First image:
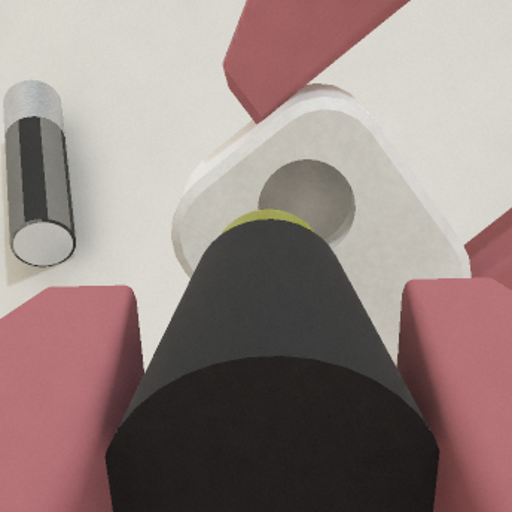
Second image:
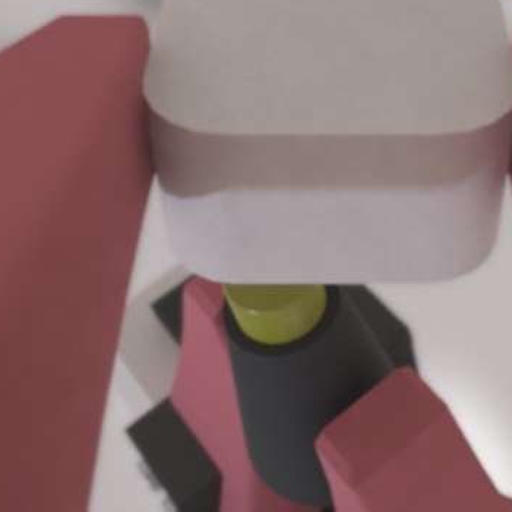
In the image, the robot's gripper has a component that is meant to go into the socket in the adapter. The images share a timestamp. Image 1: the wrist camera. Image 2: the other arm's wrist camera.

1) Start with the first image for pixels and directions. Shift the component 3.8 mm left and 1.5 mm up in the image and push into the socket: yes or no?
No. That move goes the wrong way. Tilt the component's rear end 13 degrees up in the image, pivoting on its tip. Shift the component 3.8 mm right and 1.5 mm up in the image. Then guide it straight in.
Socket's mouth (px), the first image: [306, 209]
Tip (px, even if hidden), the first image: [268, 257]
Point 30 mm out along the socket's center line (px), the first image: [321, 296]
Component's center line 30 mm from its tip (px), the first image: [272, 480]
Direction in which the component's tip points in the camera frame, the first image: [0.00, -0.58, 0.81]
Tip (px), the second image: [268, 272]
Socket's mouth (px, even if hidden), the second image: [273, 201]
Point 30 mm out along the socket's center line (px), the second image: [284, 407]
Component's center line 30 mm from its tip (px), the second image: [325, 414]
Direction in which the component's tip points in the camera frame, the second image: [-0.18, -0.68, -0.71]
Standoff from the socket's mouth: 13.3 mm
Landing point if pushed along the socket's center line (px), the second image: [262, 171]
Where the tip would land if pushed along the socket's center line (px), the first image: [268, 223]
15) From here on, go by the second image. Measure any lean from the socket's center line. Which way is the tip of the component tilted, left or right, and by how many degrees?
Left, 11 degrees
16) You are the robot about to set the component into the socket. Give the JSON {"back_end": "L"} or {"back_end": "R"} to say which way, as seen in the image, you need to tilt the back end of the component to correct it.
{"back_end": "L"}
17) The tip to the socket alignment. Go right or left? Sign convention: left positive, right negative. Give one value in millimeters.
-0.8
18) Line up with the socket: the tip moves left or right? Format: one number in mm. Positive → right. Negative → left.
0.8
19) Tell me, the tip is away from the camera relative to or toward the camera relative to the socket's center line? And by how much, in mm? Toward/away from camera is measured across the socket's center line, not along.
Away, 4.0 mm
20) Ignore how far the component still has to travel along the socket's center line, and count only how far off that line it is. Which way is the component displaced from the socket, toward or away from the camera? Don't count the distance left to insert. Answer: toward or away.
away
